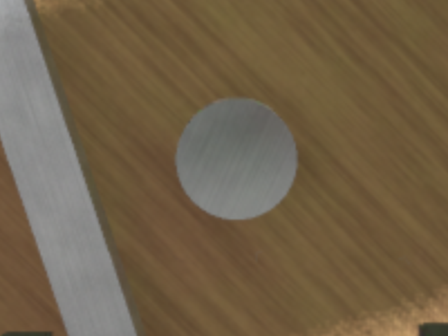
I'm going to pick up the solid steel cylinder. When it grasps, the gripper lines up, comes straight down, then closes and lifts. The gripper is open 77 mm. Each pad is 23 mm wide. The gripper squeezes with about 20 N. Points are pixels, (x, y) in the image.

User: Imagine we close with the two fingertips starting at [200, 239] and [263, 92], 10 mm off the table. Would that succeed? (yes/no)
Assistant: yes
